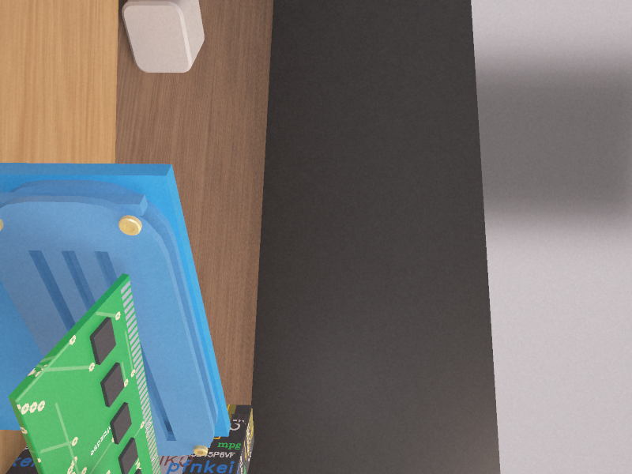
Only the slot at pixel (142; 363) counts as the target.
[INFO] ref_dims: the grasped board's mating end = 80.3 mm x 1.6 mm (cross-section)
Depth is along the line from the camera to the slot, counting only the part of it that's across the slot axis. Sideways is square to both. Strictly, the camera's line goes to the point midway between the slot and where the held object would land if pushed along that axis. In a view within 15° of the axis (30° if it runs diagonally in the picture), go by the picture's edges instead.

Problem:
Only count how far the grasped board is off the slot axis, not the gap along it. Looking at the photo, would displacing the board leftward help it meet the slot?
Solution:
Yes
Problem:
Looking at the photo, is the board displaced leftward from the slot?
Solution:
No
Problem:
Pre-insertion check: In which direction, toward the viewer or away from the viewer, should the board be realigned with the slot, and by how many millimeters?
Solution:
Toward the viewer, 2.0 mm
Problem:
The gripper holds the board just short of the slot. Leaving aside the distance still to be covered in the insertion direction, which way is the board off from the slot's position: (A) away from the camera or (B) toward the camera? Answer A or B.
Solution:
A
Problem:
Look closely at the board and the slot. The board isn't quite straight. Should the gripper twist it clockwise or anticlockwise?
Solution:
anticlockwise
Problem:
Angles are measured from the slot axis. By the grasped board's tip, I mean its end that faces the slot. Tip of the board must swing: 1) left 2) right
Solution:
1
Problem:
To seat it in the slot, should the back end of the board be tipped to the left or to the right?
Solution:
right
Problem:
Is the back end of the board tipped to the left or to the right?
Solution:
left
